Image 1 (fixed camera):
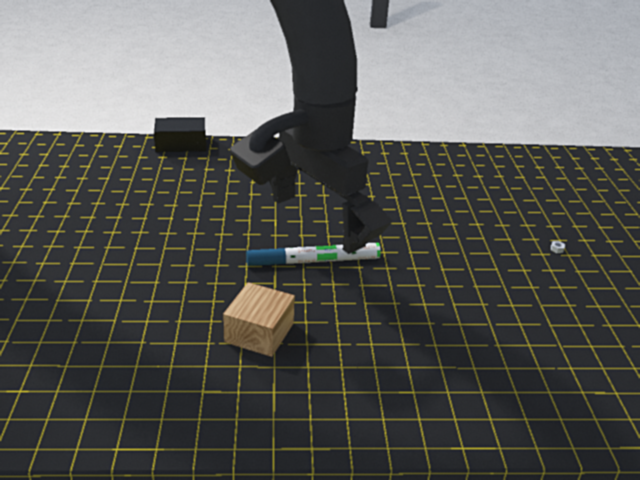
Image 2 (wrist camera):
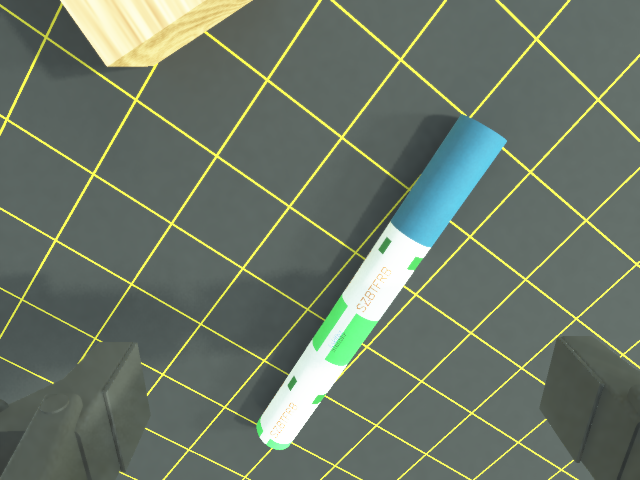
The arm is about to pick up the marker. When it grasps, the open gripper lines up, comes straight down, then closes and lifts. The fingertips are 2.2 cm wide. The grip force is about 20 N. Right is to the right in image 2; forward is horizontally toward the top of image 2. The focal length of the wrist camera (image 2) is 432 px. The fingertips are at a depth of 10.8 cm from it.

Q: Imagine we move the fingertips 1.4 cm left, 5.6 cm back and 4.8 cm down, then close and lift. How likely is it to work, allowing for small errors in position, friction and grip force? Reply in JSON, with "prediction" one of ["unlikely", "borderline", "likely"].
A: {"prediction": "likely"}

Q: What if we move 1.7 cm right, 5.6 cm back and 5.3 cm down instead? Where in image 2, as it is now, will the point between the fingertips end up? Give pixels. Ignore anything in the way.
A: (375, 400)

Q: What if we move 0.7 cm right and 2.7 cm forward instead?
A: (383, 280)
